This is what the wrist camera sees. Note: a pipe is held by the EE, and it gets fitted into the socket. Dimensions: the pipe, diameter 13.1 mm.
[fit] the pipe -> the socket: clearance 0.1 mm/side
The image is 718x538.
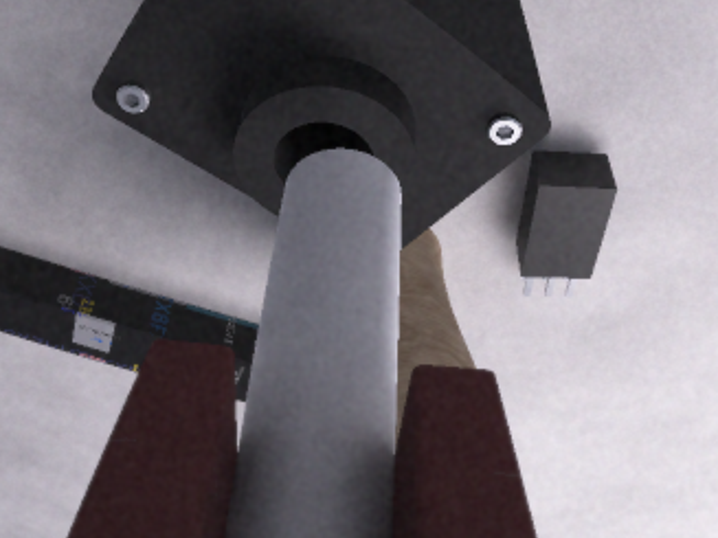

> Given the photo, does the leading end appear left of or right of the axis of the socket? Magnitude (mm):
Right, 2.7 mm
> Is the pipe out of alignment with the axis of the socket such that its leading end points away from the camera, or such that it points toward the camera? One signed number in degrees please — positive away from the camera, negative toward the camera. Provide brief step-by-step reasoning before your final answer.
If it were straight, the pipe would be seen about 42° from end-on
It's seen about 41° from end-on
Its rear end leans 42 - 41 = 1° toward the camera, so its leading end points away from the camera
So: 1
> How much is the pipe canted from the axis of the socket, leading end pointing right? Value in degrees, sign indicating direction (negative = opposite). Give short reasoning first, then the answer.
Leading end at [343, 195]
30 mm back along its center line: [319, 426]
If it were straight, that would be at [322, 429]
The difference has a component of 3.1 px left
At about 11.63 px/mm, that's 3.1 / 11.63 = 0.3 mm
Its rear end leans asin(0.3 / 30) = 1° that way, so its leading end points right
So: 1
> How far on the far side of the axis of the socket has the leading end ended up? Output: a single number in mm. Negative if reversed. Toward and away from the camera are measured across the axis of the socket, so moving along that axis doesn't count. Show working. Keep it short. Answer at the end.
Leading end at [343, 195], socket at [323, 162]
Gap along the axis ≈ 13.0 mm
Pushed straight in, it lands at [349, 125]
Its miss has a component of 40.0 px toward the camera
Scale that way ≈ 6.14 px/mm
Offset = 40.0 / 6.14 = 6.5 mm
So: -6.5
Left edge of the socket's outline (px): [273, 157]
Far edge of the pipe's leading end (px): [337, 236]
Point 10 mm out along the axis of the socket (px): [317, 215]
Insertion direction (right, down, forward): [0.02, -0.75, 0.66]
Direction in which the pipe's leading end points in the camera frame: [0.03, -0.74, 0.67]
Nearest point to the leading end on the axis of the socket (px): [314, 233]
